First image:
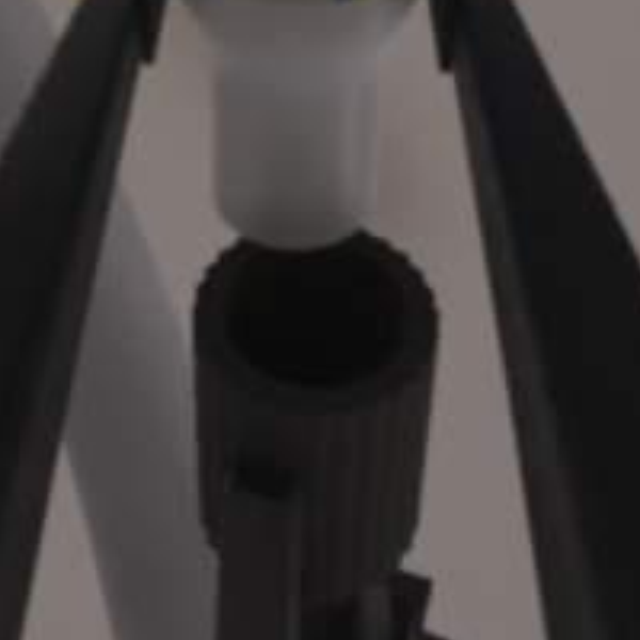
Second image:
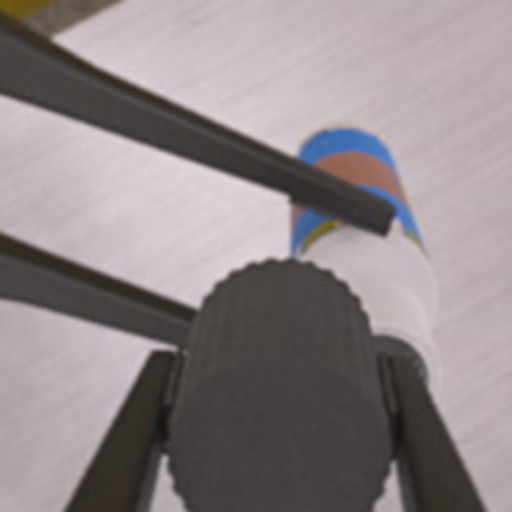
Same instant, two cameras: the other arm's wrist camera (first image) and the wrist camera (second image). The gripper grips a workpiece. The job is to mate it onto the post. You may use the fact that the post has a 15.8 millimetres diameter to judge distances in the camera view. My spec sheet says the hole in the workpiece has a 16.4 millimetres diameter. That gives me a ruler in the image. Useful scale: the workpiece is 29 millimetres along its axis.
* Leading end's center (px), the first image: (315, 311)
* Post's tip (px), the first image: (293, 189)
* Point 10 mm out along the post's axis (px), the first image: (291, 260)
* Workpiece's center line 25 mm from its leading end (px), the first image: (309, 478)
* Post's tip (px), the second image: (376, 381)
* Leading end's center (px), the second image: (281, 342)
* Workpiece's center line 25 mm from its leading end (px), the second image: (278, 440)
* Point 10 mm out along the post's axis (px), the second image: (382, 418)
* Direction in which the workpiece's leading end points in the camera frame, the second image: [0.09, -0.40, 0.91]
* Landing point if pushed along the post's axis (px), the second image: (281, 336)
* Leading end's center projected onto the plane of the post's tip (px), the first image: (315, 297)
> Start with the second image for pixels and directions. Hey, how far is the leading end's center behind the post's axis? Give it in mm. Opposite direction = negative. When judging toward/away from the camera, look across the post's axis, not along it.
-7
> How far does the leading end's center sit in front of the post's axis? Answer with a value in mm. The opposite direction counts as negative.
7
